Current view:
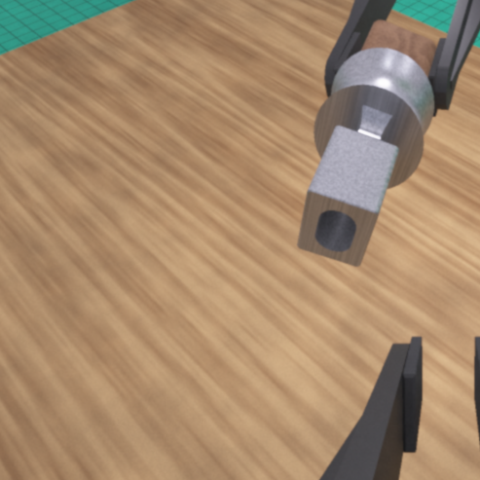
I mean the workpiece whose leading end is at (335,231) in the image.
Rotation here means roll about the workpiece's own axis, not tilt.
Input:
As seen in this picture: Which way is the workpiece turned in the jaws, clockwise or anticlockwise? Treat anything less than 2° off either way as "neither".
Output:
Clockwise
